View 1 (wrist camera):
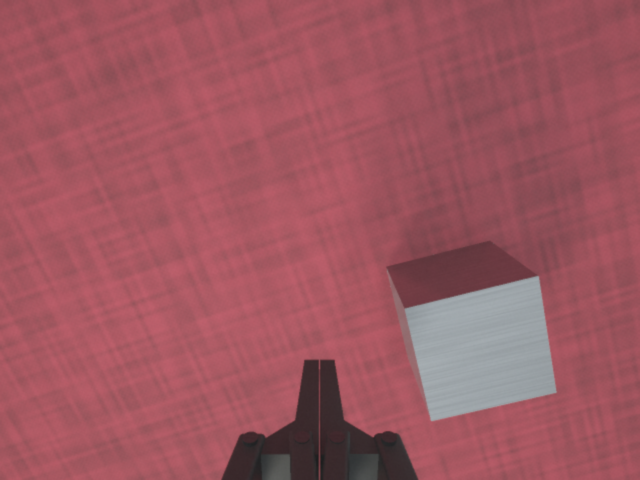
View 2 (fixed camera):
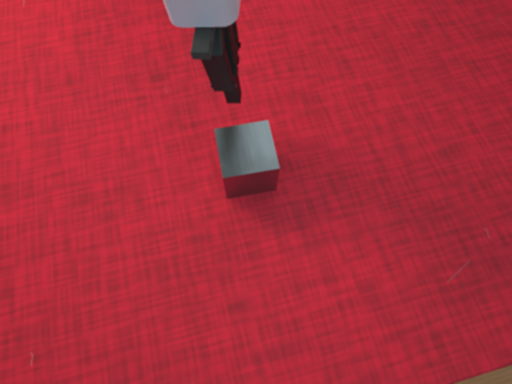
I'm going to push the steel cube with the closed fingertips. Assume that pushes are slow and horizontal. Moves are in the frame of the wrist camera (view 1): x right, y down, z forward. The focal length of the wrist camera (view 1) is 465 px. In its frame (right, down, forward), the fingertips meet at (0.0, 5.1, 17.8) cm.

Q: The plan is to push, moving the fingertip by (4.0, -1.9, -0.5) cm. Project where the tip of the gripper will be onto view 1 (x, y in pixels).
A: (426, 325)

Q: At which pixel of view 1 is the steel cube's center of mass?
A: (462, 323)

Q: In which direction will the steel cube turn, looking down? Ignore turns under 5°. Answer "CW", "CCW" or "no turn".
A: CW
